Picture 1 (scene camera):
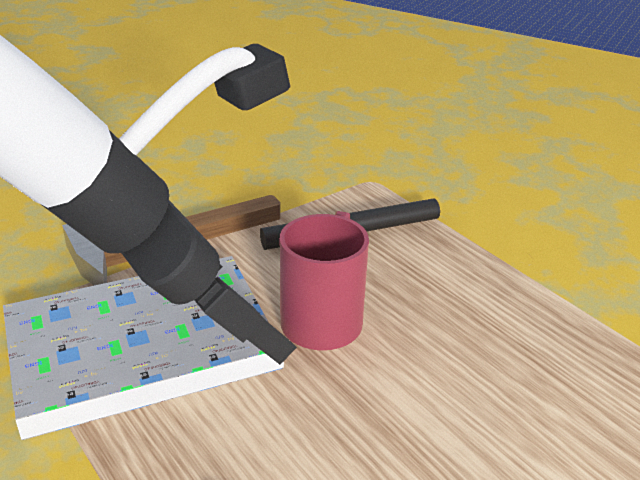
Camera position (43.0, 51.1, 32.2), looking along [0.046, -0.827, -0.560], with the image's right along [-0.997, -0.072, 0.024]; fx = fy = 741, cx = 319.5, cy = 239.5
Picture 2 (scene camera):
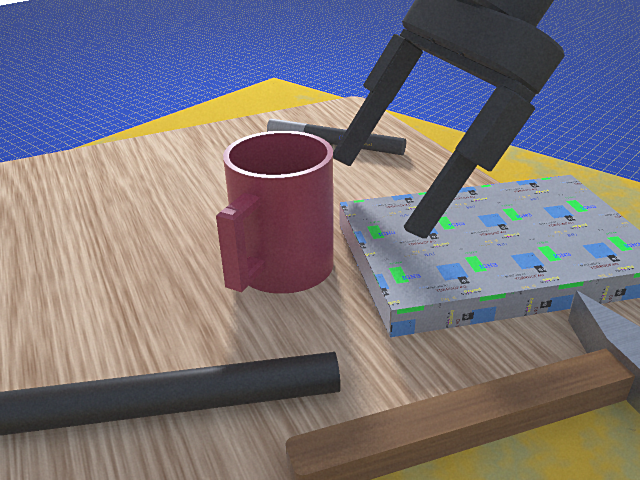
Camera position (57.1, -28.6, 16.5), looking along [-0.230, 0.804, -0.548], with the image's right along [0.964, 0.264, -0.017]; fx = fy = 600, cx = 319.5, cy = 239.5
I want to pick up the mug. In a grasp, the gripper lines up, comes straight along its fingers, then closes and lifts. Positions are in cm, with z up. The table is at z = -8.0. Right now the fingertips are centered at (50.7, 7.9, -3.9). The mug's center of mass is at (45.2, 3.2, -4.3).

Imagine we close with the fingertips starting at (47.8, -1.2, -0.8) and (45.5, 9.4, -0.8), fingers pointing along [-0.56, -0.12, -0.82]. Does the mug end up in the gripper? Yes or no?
Yes
